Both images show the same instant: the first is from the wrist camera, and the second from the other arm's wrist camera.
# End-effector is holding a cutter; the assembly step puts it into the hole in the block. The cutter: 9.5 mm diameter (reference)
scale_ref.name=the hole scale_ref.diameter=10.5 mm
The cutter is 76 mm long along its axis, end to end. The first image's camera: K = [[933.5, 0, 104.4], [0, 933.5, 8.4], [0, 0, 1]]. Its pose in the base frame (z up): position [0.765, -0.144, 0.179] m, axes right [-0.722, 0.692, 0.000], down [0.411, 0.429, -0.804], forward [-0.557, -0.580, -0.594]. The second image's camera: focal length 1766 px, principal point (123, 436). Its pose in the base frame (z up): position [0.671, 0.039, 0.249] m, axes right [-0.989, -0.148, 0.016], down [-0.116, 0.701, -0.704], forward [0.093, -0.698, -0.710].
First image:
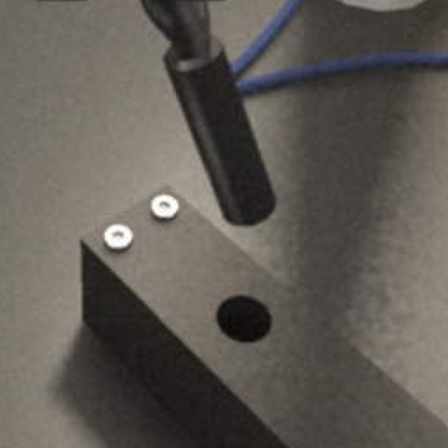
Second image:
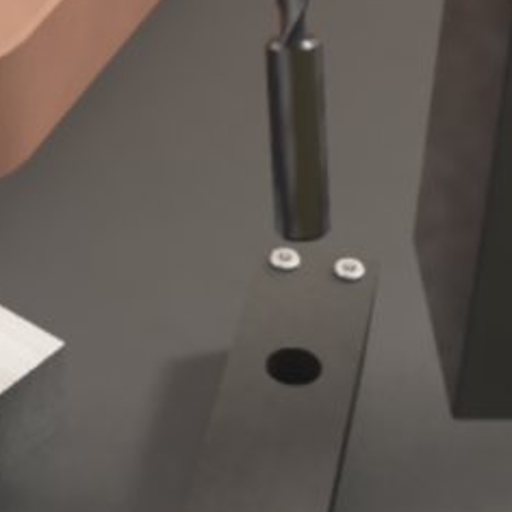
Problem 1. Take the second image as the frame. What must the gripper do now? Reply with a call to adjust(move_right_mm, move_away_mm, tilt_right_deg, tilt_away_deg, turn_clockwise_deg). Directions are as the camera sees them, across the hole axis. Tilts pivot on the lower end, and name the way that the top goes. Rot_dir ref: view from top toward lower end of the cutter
adjust(1.0, -1.1, 9, -19, 0)
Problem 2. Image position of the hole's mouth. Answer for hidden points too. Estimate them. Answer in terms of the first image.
(243, 318)
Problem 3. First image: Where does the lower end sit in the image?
(250, 210)
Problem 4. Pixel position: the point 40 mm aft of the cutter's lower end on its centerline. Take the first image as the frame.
(179, 16)
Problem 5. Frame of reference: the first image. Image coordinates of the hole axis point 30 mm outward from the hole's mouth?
(259, 211)
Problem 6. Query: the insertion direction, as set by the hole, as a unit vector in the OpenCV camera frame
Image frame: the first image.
[0.00, 0.80, 0.59]
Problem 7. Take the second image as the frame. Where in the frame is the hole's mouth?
(293, 366)
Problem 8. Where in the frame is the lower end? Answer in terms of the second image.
(303, 235)
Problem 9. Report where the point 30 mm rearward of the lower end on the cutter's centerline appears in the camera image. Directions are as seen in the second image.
(294, 63)
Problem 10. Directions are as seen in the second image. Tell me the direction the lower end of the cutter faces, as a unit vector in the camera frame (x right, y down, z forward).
[0.09, 0.90, 0.42]
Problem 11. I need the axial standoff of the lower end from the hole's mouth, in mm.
30.0 mm
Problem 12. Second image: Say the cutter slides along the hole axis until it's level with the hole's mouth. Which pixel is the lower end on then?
(288, 361)
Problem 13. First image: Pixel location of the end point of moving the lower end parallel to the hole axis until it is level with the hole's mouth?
(235, 318)
